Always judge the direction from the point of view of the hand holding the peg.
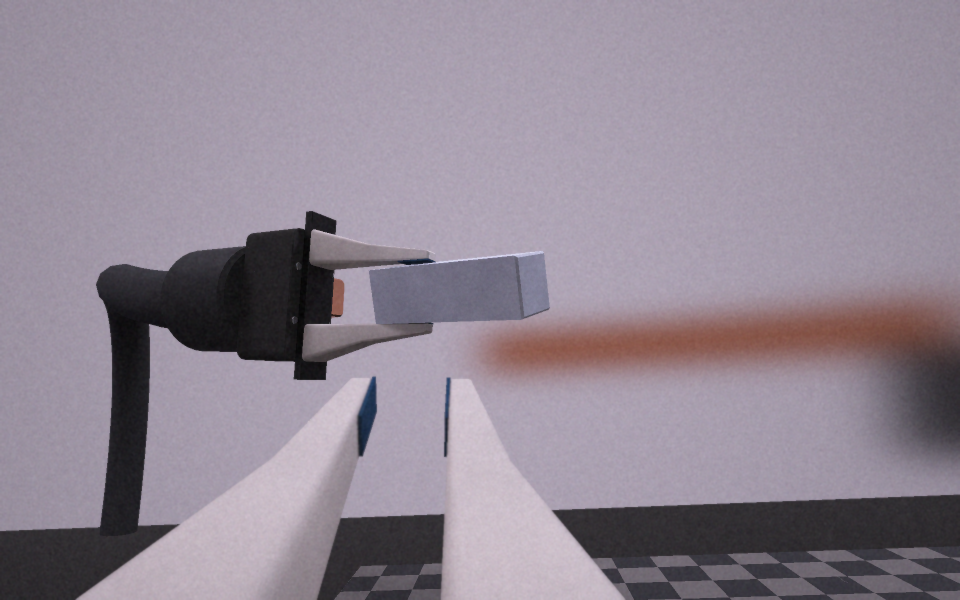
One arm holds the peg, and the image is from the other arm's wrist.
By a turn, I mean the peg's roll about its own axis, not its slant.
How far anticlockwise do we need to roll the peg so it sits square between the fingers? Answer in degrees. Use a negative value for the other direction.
16

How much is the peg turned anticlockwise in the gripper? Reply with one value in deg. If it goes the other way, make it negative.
-16
